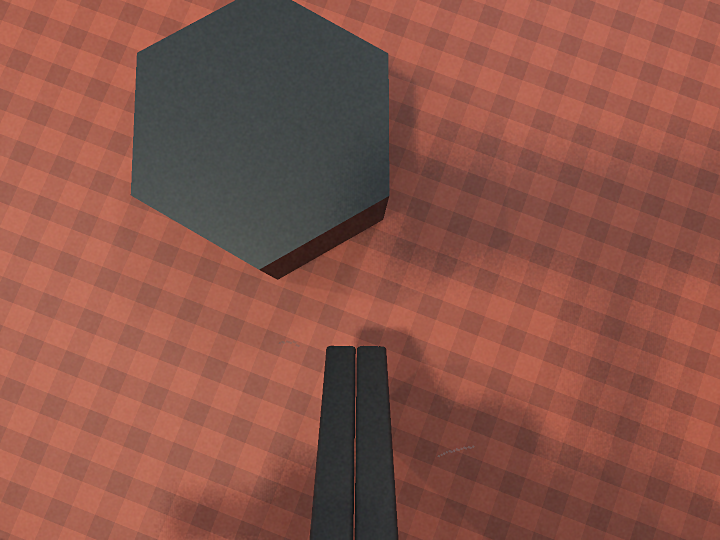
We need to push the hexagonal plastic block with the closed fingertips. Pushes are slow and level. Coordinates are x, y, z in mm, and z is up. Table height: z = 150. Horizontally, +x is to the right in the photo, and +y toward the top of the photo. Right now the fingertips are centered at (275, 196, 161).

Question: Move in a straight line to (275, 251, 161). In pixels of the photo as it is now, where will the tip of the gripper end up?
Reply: (358, 121)

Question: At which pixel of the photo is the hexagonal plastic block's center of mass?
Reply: (271, 144)

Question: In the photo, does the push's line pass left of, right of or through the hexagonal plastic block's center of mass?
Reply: Right of it

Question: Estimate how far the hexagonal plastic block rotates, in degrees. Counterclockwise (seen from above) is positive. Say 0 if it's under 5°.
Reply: 41
